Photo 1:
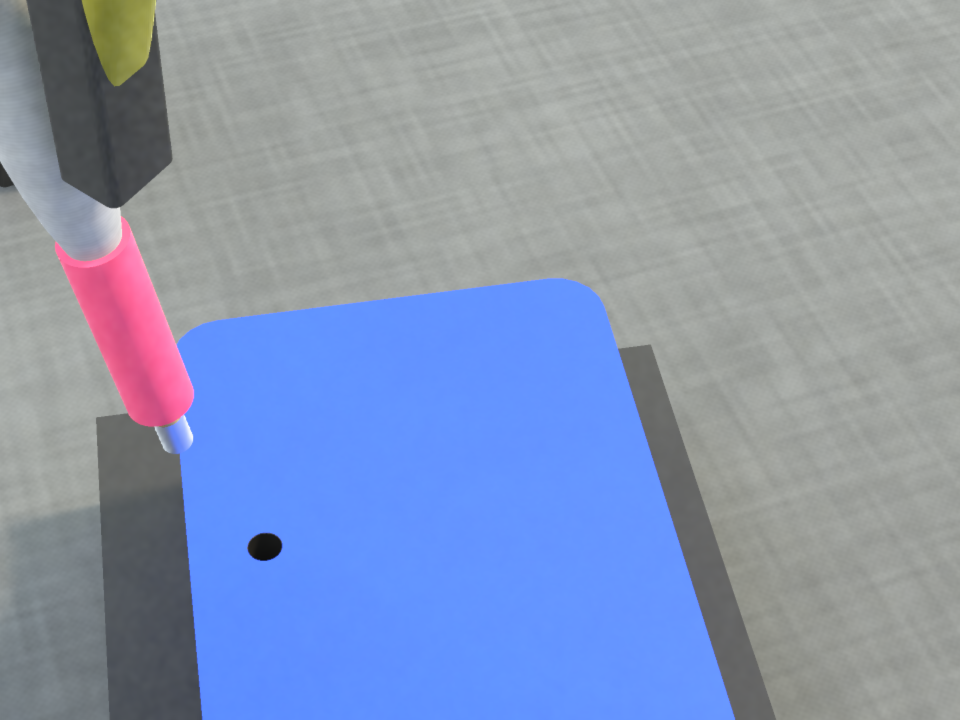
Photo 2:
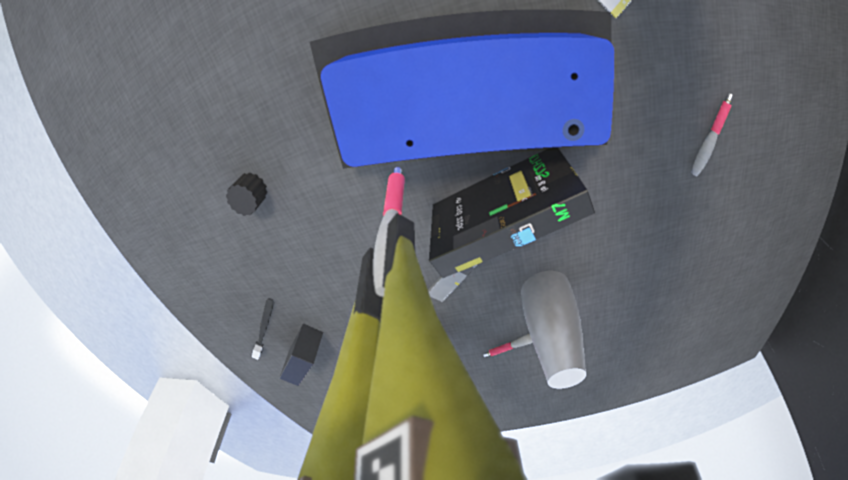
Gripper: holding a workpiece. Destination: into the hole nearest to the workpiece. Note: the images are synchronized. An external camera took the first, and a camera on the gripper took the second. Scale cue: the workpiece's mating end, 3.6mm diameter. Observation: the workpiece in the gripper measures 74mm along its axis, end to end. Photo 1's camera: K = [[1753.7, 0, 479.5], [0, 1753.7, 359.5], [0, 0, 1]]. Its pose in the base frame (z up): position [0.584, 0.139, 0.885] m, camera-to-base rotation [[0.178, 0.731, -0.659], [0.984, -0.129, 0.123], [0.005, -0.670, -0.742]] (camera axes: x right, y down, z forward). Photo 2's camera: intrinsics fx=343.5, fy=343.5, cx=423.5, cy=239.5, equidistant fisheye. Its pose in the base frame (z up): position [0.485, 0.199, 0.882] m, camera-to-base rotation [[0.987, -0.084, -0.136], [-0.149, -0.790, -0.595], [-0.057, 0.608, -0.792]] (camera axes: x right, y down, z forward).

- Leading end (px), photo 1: (178, 441)
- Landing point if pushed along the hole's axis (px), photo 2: (401, 158)
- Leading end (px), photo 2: (397, 170)
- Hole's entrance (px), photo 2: (409, 143)
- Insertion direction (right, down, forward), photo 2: [0.06, -0.61, 0.79]
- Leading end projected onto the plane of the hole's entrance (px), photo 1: (192, 515)

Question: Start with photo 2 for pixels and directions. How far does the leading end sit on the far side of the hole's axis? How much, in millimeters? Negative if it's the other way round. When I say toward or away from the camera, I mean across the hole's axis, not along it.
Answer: 9.9

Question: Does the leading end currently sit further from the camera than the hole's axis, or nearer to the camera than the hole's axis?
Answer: Further
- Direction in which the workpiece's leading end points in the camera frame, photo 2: [0.01, -0.70, 0.71]
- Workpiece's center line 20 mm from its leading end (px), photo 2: (394, 194)
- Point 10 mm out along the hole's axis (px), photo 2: (407, 150)
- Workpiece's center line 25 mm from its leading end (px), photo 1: (118, 299)
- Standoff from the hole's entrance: 14.0 mm
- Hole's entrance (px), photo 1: (264, 546)

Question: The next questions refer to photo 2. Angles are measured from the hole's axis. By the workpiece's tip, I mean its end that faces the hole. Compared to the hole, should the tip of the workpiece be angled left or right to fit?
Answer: Right.
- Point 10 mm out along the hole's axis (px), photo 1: (257, 494)

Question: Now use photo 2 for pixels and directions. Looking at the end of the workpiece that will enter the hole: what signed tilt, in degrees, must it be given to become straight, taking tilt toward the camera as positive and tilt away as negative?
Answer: -6°

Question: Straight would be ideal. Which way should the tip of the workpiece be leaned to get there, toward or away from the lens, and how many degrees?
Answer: Away from the lens, 6°

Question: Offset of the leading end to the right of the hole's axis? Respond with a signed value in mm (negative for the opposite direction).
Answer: -2.2

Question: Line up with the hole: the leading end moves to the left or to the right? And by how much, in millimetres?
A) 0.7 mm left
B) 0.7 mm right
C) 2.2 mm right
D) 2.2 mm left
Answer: C

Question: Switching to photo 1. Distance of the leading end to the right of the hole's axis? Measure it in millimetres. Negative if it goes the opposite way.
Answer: -7.8
